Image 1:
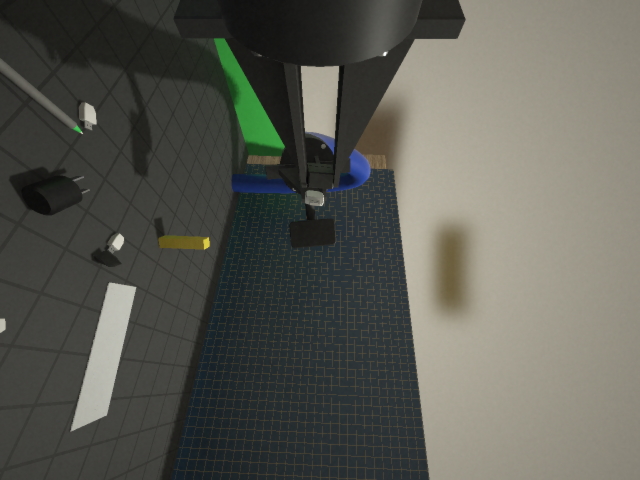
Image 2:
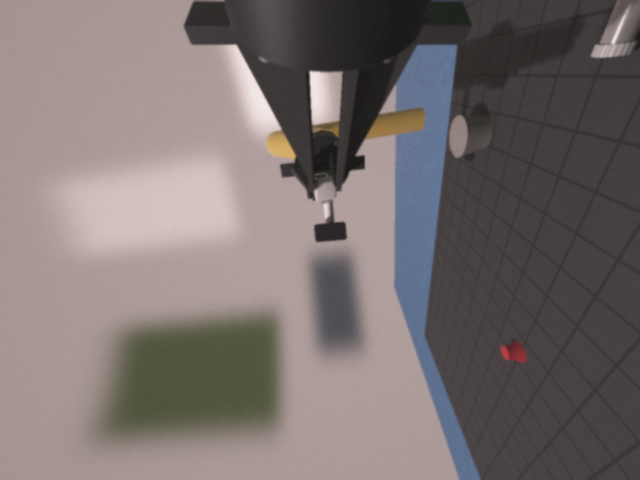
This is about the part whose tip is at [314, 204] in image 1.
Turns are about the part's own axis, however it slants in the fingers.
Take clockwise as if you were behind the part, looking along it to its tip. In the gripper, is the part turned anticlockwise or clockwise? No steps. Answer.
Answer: anticlockwise
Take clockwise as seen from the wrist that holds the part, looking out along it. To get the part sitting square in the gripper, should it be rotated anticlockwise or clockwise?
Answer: clockwise
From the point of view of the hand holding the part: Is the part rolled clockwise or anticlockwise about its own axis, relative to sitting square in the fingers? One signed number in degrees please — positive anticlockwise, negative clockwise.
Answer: 12
